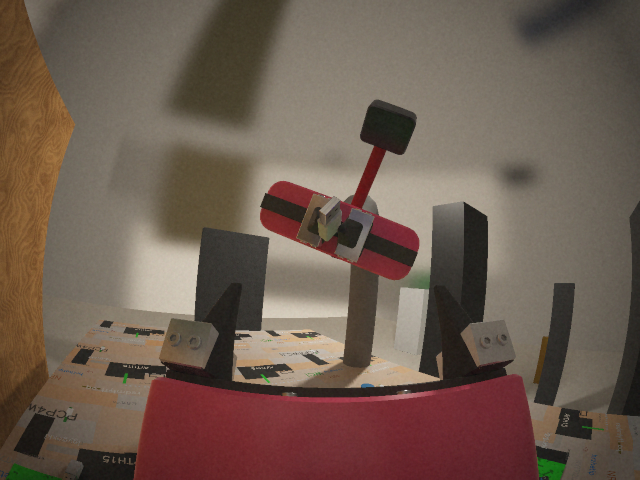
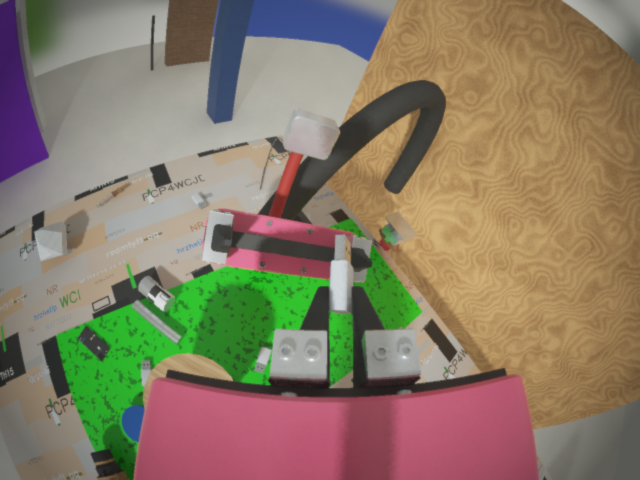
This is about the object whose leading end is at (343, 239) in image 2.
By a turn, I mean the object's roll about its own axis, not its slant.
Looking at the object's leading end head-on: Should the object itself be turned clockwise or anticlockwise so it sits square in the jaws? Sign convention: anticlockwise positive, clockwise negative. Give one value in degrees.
18

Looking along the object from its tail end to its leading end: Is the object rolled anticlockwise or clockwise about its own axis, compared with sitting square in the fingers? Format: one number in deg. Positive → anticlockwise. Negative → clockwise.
18

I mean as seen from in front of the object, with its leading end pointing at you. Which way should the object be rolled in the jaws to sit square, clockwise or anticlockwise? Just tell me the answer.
Anticlockwise
